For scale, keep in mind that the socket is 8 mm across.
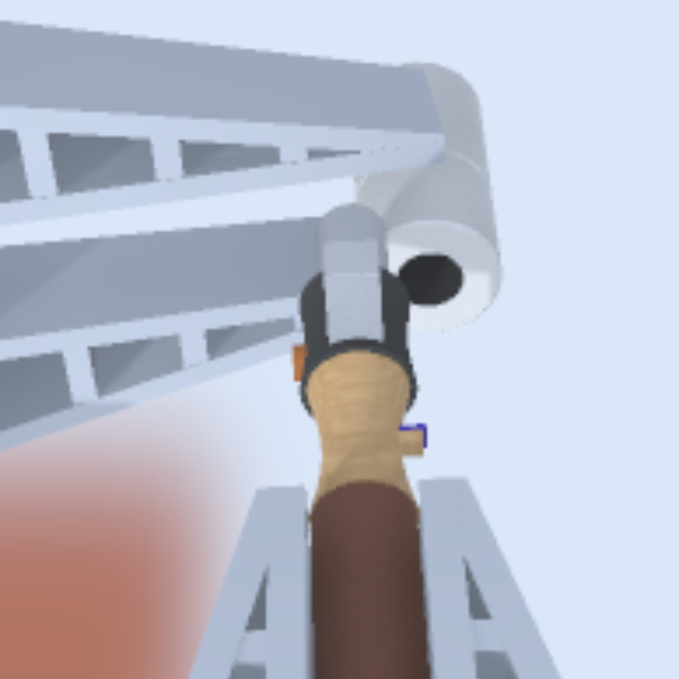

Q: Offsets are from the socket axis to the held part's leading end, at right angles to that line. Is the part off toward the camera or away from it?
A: toward
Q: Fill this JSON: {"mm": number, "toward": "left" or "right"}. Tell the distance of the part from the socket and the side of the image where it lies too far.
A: {"mm": 9, "toward": "left"}
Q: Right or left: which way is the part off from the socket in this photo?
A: It's off to the left.
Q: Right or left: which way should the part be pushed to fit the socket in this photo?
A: It should be pushed to the right.
